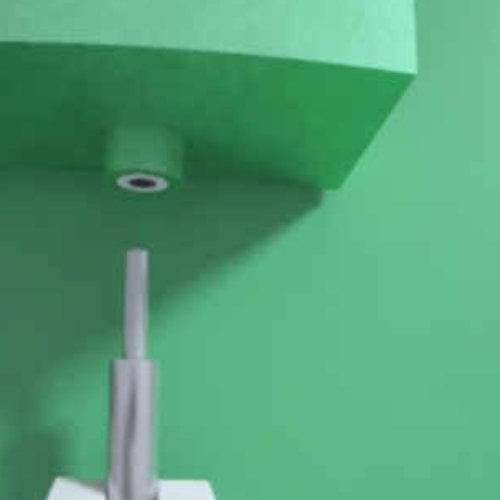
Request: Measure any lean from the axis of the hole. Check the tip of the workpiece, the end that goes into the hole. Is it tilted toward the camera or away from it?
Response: Toward the camera
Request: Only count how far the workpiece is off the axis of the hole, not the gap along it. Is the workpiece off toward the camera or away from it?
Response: away
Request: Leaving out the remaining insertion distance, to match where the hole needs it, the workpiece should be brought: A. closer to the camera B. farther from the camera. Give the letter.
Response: A
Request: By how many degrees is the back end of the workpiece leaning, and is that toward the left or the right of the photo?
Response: 3°, toward the right.
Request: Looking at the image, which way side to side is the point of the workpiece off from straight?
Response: Left
